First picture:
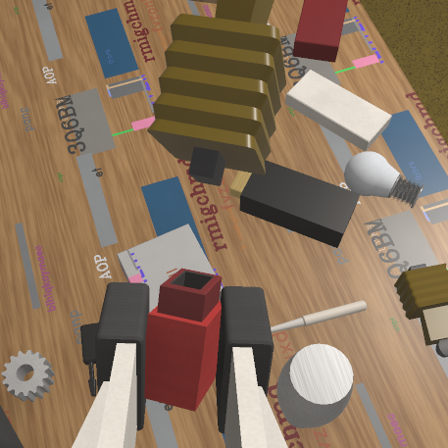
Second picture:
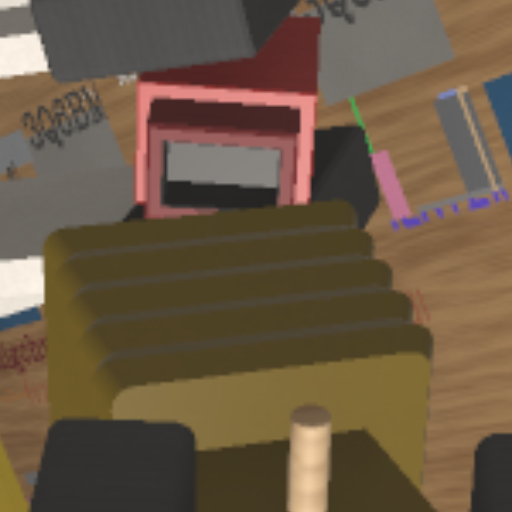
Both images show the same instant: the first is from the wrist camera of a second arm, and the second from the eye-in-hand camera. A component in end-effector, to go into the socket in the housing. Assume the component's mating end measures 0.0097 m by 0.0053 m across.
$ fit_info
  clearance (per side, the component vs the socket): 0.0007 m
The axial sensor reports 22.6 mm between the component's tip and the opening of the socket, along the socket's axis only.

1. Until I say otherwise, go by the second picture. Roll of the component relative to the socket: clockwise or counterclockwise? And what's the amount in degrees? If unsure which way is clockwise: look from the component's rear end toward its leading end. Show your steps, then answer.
Across its leading end, its midline runs from (135, 297) to (238, 286)
Matched to the socket, that would run from (135, 296) to (238, 287)
So it's rolled about 2° counterclockwise
Final answer: counterclockwise, 2 degrees

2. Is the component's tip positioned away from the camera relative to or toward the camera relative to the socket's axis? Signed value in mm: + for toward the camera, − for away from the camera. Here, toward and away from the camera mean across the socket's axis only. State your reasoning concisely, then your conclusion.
The second picture: leading end at (187, 292), socket at (220, 178)
The first picture: leading end at (204, 180), socket at (192, 279)
Let g be the gap along the axis, d the offset away from the second picture's camera, and s the offset to the right in the second picture
s ≈ -1.6 mm
In the second picture it looks 10.3 mm out along the axis: 0.43 g + 0.9 d + 0.01 s = 10.3
In the first picture it looks 21.0 mm out along the axis: 0.95 g - 0.1 d + 0.29 s = 21.0
Solving: g = 22.7 mm, d = 0.6 mm
Final answer: -0.6

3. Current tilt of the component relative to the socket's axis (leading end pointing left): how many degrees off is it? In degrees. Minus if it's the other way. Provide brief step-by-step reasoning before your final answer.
Leading end at (187, 292)
30 mm back along its center line: (276, 487)
If it were straight, that would be at (159, 480)
The difference has a component of 116.8 px right
At about 13.14 px/mm, that's 116.8 / 13.14 = 8.9 mm
Its rear end leans asin(8.9 / 30) = 17° that way, so its leading end points left
Final answer: 17

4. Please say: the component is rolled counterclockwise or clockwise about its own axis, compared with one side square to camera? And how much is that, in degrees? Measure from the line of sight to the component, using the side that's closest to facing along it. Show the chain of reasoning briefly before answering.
Across its leading end, its midline runs from (135, 297) to (238, 286)
Square to the camera, that would run from (139, 313) to (235, 270)
So it's rolled about 21° clockwise
Final answer: clockwise, 21 degrees
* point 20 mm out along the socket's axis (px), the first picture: (203, 191)
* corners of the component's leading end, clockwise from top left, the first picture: (188, 173), (212, 178), (219, 186), (197, 182)
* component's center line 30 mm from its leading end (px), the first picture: (236, 38)
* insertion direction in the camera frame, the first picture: [-0.11, 0.94, 0.31]
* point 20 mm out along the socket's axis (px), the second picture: (207, 275)
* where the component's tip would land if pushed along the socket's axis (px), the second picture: (203, 181)
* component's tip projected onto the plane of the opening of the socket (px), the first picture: (192, 282)
